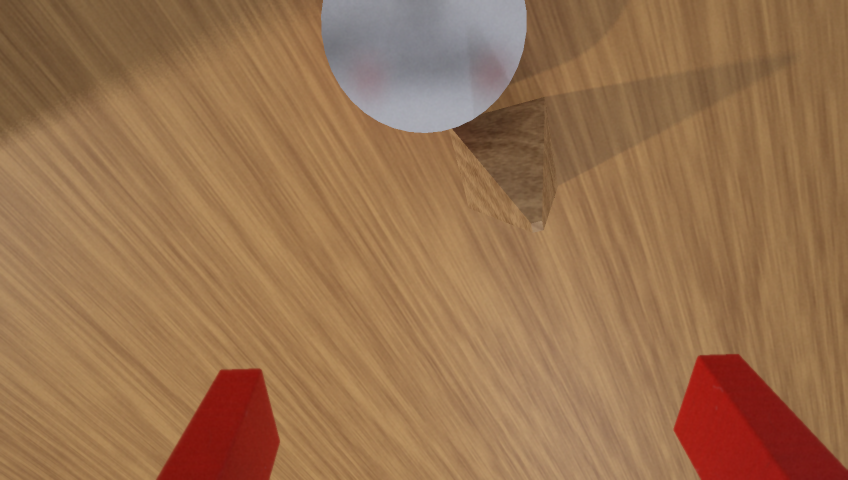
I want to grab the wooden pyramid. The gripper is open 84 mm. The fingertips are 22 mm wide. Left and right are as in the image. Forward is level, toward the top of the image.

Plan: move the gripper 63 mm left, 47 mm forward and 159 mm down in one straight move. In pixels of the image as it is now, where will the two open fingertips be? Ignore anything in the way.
[202, 46] and [394, 40]

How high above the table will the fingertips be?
24 mm

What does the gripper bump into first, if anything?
The can

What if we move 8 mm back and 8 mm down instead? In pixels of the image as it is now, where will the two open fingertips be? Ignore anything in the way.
[286, 405] and [657, 394]

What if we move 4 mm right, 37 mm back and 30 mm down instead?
[332, 414] and [617, 405]

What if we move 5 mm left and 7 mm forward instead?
[239, 384] and [666, 371]

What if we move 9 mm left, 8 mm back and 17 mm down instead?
[256, 374] and [603, 364]
